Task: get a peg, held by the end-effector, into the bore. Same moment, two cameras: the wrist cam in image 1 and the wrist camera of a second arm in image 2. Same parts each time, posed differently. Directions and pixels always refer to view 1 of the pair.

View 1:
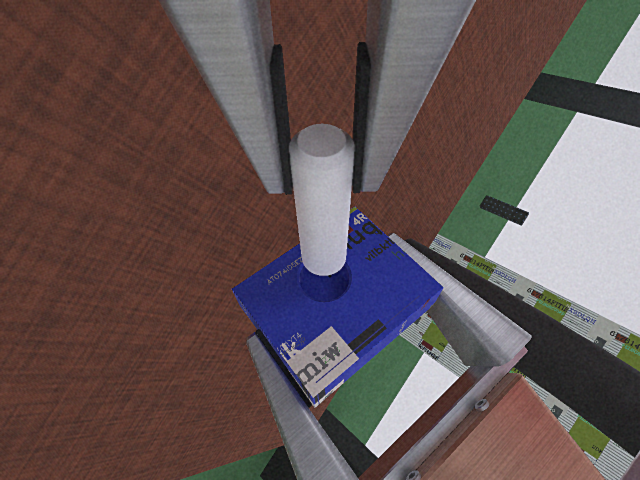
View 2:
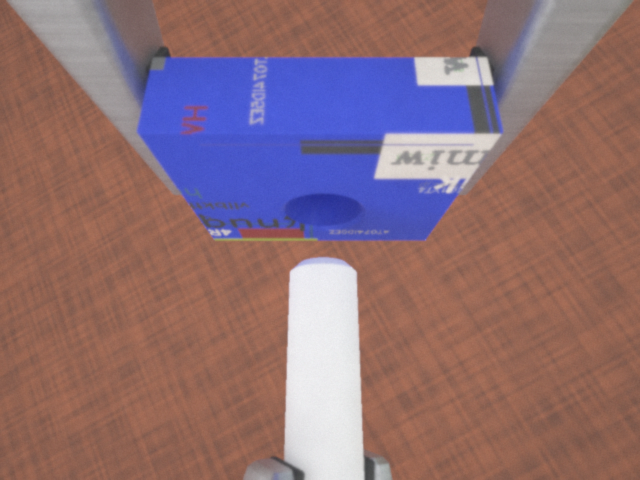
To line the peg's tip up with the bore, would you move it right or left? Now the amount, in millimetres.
0.0 mm
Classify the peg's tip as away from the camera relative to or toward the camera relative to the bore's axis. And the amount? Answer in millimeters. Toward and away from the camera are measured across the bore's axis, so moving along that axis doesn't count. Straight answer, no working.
0.0 mm
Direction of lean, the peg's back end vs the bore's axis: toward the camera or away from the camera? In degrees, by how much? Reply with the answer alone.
0°
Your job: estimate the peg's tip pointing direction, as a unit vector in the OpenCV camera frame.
[0.02, 0.55, 0.84]
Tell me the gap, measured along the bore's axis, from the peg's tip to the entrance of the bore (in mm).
12.5

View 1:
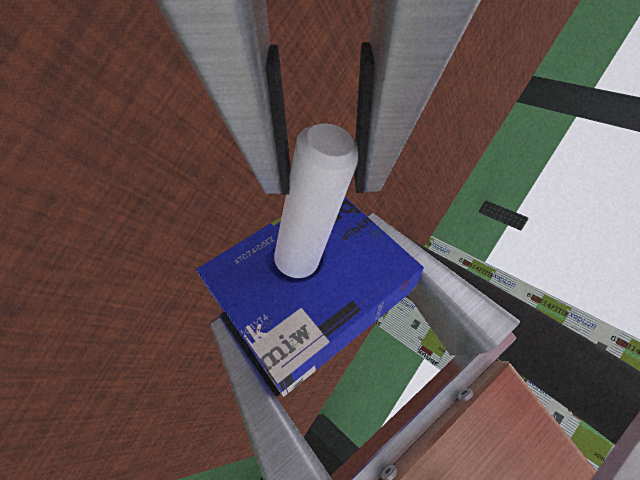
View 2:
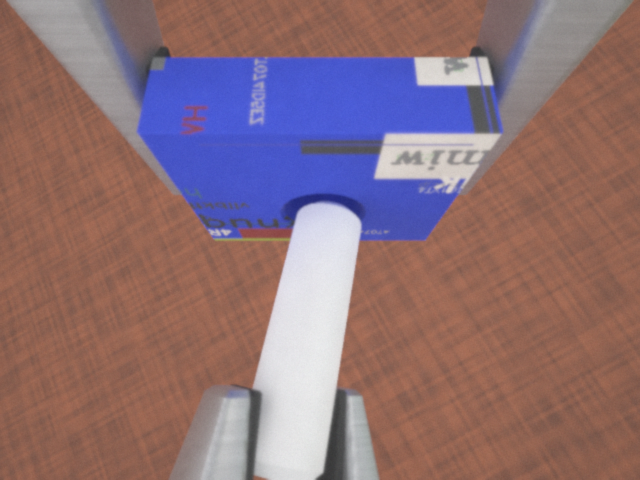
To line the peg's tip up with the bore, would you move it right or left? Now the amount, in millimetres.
0.4 mm right
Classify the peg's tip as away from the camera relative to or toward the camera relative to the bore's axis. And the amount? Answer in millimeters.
2.7 mm toward
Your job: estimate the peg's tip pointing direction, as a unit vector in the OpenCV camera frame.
[-0.20, 0.57, 0.80]
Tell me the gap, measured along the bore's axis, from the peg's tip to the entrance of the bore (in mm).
1.3
